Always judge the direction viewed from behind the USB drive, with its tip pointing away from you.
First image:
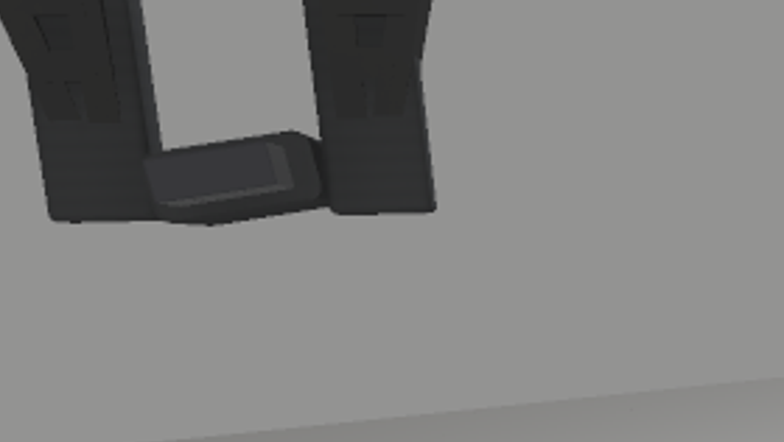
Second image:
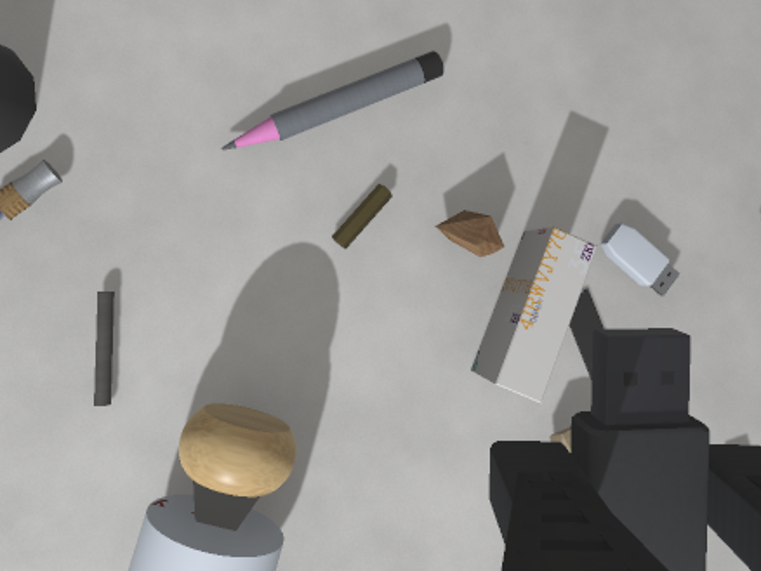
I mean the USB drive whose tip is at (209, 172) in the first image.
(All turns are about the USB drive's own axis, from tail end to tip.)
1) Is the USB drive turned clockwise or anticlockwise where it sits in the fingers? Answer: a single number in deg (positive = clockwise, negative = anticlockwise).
8.0
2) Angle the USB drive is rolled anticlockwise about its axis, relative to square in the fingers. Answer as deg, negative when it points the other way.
-8.0
